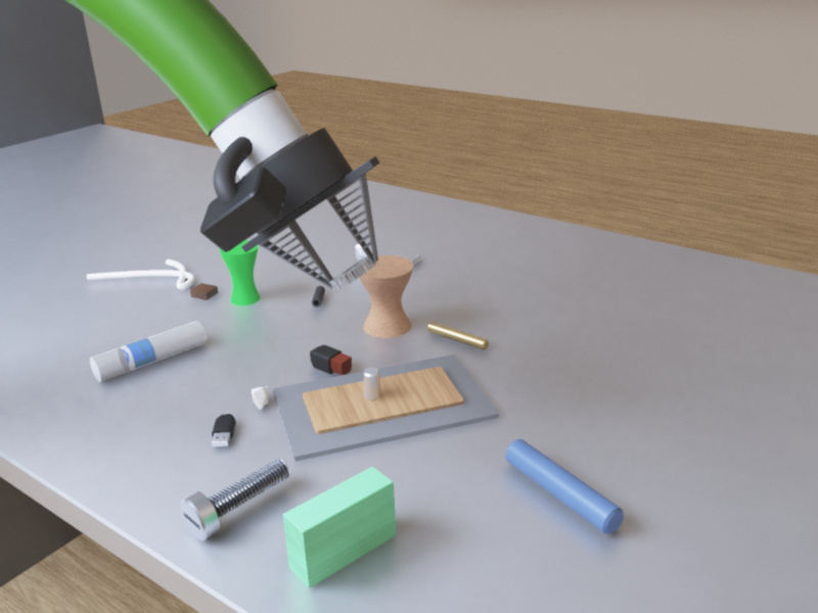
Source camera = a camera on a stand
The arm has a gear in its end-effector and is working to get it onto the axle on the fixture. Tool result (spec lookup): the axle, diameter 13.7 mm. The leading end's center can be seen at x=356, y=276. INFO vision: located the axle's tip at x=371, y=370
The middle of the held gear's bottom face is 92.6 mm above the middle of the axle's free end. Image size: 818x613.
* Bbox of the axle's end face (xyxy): [364, 367, 378, 374]
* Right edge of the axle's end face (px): x=378, y=370
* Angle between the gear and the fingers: 0 degrees
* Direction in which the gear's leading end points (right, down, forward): [0.55, 0.82, 0.17]
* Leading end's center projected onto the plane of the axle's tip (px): x=362, y=382
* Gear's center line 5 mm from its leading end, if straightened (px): x=355, y=270
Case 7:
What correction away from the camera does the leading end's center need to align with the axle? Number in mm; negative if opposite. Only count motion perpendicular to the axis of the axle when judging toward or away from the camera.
16.8
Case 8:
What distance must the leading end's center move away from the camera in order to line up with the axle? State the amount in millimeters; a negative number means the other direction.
16.8
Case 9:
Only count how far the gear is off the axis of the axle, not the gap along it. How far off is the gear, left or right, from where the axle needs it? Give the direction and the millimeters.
7.5 mm left
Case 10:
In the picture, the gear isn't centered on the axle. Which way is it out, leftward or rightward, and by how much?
Leftward, 7.5 mm
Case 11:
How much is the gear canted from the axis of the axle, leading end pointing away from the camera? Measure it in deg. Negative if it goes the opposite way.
-17
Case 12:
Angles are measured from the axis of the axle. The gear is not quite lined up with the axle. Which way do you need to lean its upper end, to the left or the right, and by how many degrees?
To the right, 31°
